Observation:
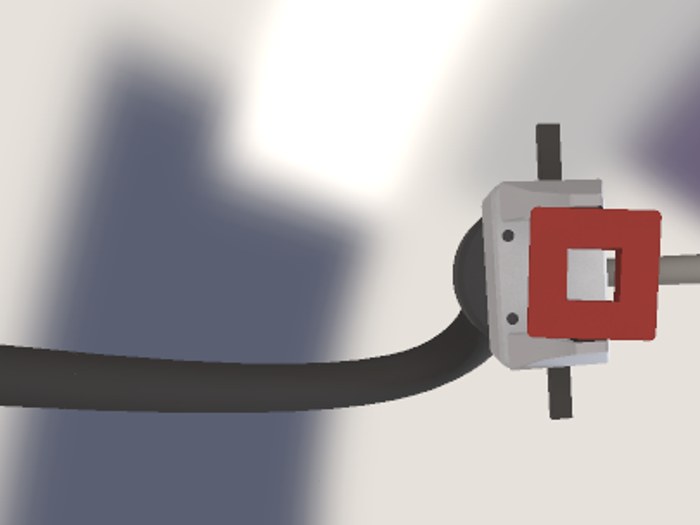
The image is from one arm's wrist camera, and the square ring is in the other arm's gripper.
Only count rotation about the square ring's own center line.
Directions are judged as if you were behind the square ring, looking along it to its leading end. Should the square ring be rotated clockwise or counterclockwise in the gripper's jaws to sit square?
Clockwise
